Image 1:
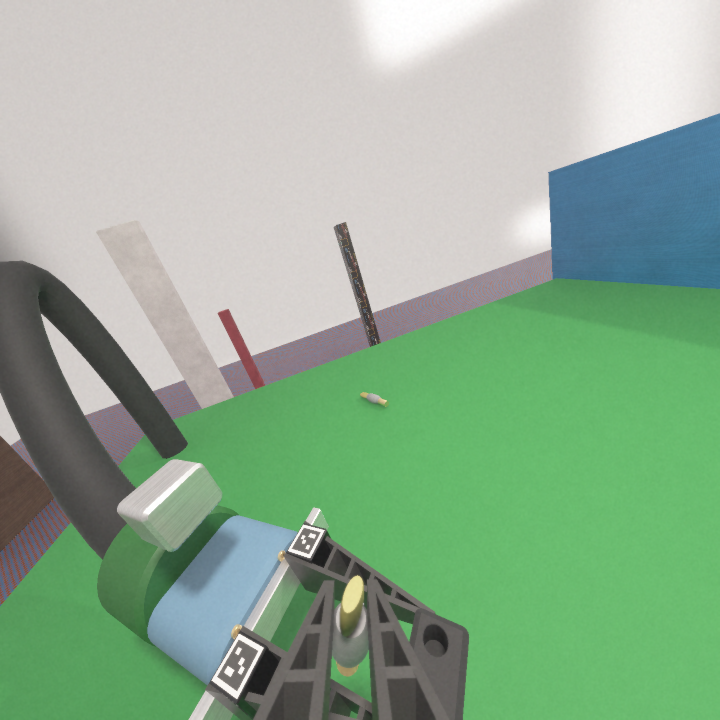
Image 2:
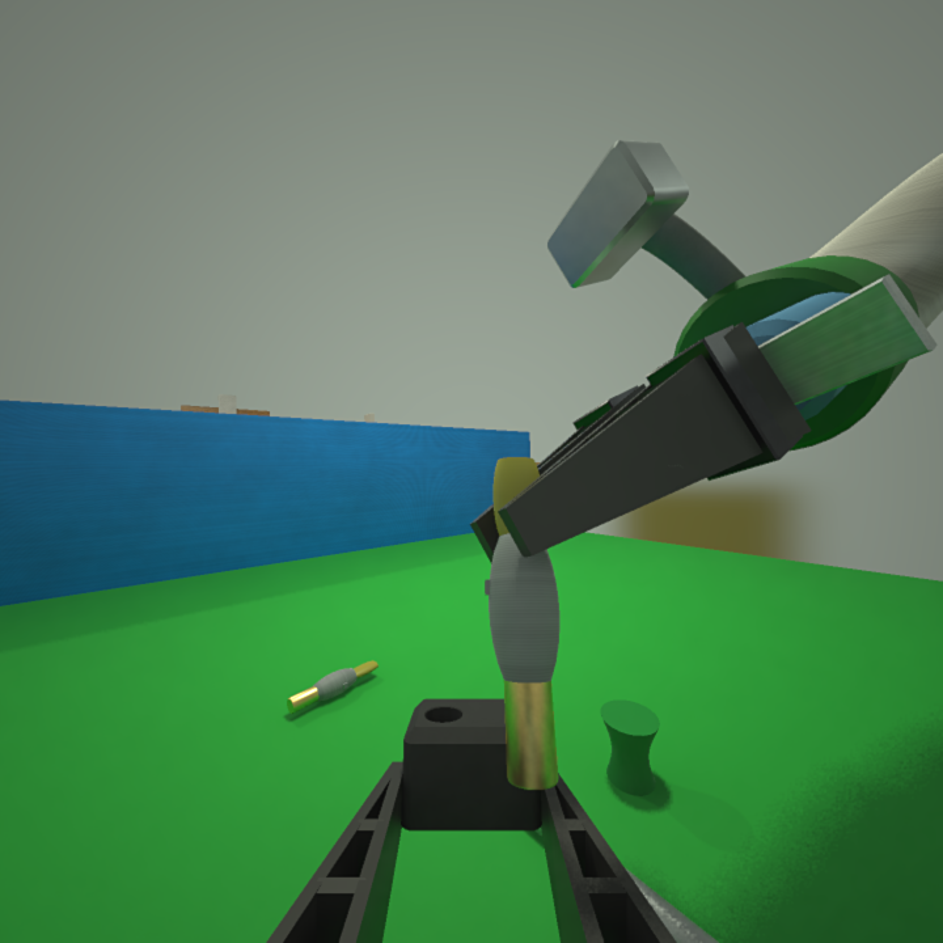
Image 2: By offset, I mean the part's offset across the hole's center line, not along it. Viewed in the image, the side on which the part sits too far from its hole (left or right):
Right
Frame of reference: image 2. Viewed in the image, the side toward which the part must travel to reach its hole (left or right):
Left
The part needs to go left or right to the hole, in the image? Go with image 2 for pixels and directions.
Left
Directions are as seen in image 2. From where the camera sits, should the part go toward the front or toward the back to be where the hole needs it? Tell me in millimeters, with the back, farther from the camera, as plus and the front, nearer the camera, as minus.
+27.7 mm
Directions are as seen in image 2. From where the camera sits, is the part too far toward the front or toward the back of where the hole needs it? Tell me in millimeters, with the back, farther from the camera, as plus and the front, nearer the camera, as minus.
-27.7 mm
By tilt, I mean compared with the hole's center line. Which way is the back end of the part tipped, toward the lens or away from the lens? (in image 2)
Away from the lens
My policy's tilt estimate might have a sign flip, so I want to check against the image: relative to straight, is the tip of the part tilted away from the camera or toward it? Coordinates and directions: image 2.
The tip is tilted toward the camera.
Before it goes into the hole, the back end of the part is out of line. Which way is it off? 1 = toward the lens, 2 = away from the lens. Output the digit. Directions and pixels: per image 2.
2
